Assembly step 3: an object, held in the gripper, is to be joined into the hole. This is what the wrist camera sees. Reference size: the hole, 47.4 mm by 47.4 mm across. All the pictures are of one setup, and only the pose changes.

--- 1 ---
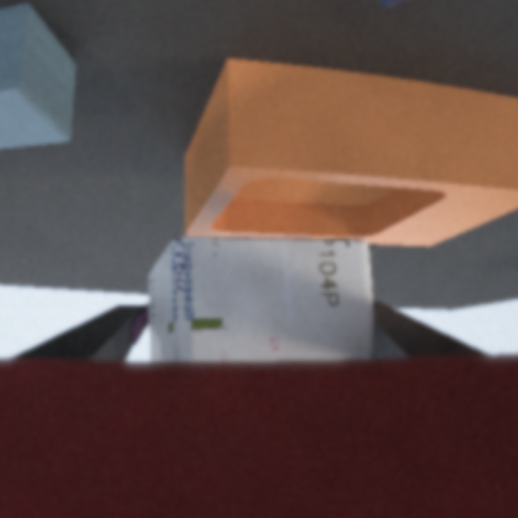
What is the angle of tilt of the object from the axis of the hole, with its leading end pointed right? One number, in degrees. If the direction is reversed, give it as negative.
-2.1

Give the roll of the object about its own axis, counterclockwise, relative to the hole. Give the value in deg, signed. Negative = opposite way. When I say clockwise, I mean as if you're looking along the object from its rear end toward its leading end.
-2.0

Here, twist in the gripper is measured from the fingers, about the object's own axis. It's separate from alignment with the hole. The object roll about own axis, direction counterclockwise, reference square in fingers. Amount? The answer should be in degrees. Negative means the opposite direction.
-16.2

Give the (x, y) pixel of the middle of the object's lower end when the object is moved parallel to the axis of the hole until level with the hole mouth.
(248, 208)

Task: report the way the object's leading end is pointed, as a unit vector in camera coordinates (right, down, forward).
[-0.03, -0.98, 0.20]

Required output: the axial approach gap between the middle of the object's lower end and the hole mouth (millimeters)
11.8 mm

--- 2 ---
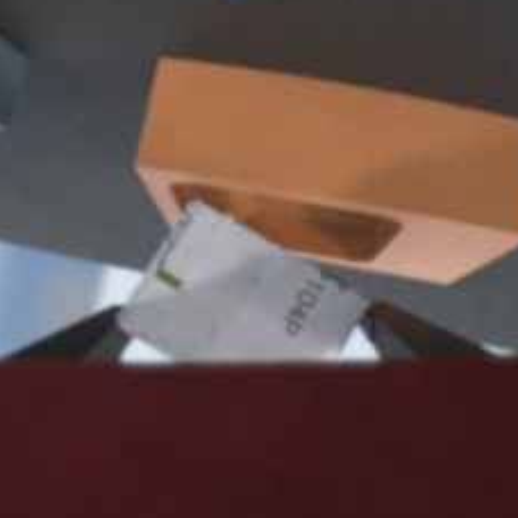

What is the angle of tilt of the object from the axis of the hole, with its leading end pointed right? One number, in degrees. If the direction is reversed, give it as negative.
+21.3

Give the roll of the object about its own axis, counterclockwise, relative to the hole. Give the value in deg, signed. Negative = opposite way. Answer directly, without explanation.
+5.1

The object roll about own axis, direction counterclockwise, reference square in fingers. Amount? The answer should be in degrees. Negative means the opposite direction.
+6.4

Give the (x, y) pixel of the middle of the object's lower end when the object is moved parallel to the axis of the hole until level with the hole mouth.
(289, 233)

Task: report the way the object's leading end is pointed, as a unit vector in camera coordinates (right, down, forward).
[0.54, -0.84, 0.08]

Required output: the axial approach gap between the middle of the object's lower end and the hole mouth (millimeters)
7.9 mm

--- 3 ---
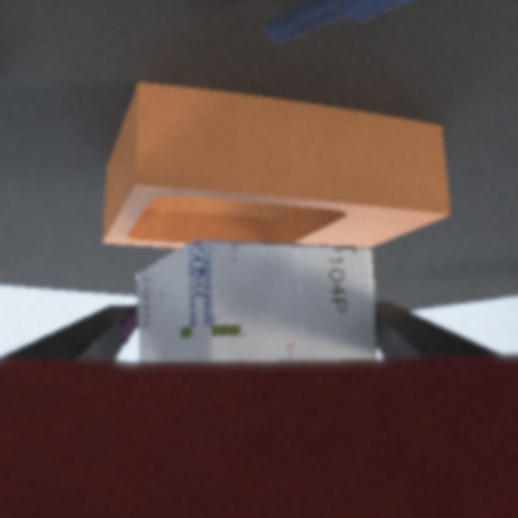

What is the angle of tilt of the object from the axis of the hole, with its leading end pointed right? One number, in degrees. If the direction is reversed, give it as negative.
-2.7

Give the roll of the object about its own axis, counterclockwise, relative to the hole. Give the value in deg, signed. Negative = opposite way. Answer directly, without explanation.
-6.6

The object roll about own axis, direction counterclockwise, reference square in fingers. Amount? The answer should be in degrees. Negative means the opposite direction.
-25.6

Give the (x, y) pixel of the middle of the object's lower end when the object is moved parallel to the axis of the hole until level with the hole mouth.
(247, 211)

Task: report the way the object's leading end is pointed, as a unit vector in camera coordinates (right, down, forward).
[-0.03, -0.99, 0.17]

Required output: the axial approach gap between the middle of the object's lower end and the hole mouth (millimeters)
11.3 mm

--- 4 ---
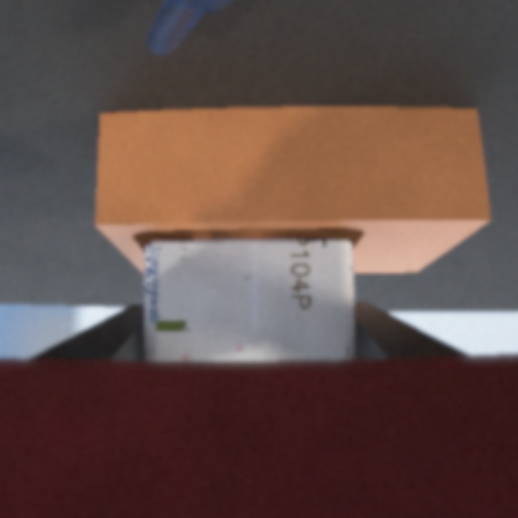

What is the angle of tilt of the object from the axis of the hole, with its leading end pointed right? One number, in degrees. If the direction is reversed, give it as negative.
0.0

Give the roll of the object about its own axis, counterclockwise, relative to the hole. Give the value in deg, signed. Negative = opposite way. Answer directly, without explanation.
0.0

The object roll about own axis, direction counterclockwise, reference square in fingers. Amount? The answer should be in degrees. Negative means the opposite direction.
0.0

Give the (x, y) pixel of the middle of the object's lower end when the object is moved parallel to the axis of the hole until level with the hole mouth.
(248, 253)

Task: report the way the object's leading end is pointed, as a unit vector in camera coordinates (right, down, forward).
[0.01, -0.98, 0.19]

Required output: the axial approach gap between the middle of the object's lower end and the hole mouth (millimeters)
1.3 mm

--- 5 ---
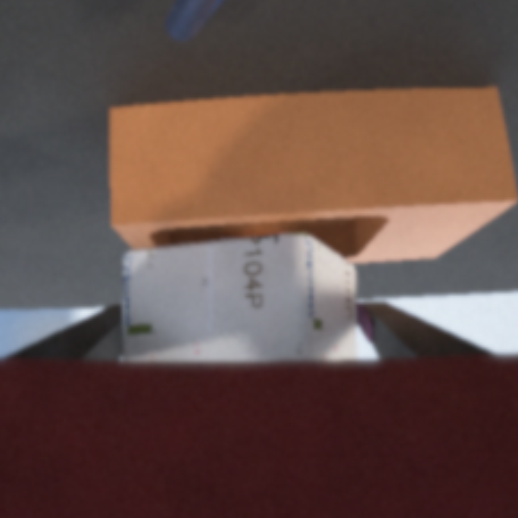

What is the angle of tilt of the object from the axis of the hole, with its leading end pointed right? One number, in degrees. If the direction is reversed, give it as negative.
+2.8

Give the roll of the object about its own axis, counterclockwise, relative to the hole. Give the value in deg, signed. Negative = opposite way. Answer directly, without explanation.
+22.5

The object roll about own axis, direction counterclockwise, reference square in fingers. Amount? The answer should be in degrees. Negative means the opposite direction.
+22.5

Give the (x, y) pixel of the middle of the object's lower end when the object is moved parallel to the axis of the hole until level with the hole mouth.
(246, 252)

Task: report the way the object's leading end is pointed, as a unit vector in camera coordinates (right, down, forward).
[0.01, -0.98, 0.19]

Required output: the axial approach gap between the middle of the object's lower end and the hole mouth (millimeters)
1.5 mm
